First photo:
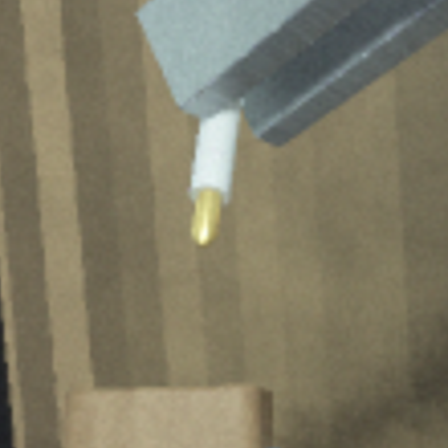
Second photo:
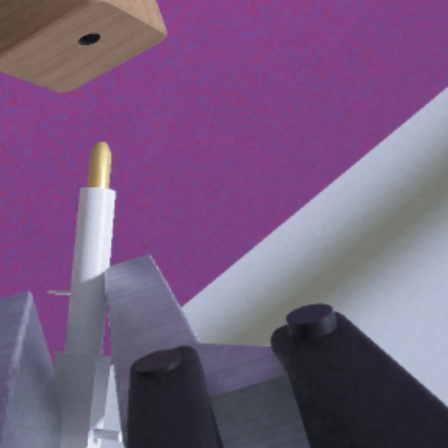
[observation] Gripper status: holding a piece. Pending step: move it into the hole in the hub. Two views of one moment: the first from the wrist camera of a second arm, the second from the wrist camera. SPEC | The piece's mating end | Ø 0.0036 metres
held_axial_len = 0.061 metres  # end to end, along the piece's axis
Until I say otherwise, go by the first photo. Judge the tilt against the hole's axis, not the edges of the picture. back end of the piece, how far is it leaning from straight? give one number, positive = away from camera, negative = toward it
+21°
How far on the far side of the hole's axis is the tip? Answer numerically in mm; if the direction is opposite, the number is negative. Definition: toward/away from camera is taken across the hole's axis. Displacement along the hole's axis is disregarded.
2.4
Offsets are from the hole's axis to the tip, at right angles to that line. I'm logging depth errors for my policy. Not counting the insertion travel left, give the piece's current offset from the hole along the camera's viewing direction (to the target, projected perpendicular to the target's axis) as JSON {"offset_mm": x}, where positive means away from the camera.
{"offset_mm": 2.4}
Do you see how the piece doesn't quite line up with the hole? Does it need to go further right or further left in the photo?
It needs to go further left.
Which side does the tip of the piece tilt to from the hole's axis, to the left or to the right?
Left
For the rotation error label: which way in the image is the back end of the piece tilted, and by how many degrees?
Right, 7°
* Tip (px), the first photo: (202, 244)
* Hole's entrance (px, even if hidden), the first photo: (188, 388)
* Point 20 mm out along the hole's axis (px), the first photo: (189, 238)
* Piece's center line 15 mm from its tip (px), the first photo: (215, 156)
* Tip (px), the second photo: (101, 143)
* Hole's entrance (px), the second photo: (89, 39)
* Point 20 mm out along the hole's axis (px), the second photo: (119, 141)
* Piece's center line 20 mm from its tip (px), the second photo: (90, 266)
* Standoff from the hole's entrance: 19.5 mm
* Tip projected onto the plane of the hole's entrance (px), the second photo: (73, 43)
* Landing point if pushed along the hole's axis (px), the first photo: (202, 388)
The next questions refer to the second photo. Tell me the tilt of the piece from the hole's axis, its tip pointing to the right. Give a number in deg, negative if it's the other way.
21
